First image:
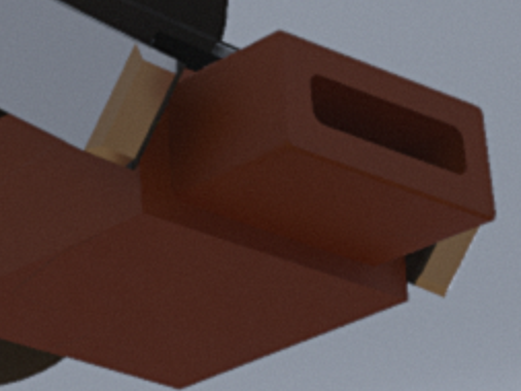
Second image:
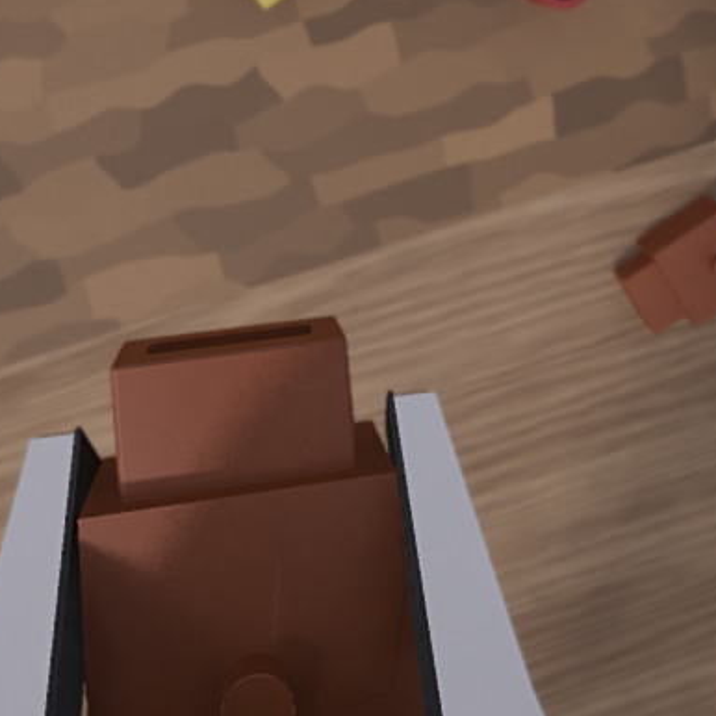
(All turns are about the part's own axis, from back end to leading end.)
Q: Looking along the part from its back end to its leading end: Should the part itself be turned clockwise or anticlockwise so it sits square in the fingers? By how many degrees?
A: Anticlockwise, 4 degrees
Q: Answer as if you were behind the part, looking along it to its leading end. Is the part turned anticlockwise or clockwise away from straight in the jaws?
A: Clockwise
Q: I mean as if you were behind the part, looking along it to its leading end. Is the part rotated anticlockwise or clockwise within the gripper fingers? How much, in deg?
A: Clockwise, 4 degrees
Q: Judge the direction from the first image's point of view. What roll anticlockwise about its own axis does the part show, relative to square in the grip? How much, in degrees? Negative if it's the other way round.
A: 4
